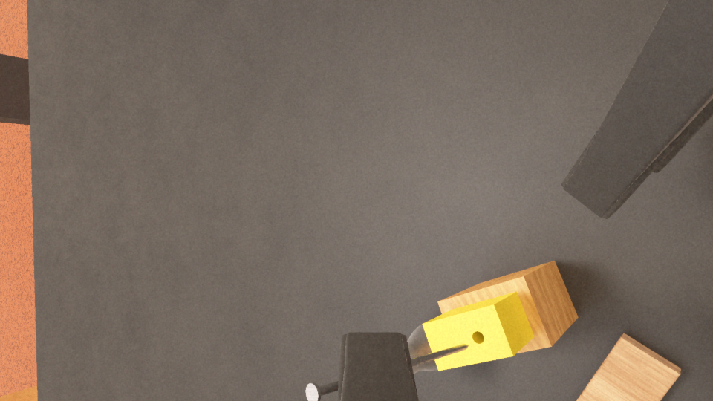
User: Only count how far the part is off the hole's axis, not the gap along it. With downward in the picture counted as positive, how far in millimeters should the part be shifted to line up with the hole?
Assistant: +2.5 mm

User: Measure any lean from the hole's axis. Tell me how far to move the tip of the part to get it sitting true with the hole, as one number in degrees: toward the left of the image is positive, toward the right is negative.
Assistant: 10°

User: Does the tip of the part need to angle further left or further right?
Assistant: Further left

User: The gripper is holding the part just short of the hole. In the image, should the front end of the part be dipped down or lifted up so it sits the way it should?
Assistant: up

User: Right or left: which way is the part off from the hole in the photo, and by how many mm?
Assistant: Right, 3.5 mm
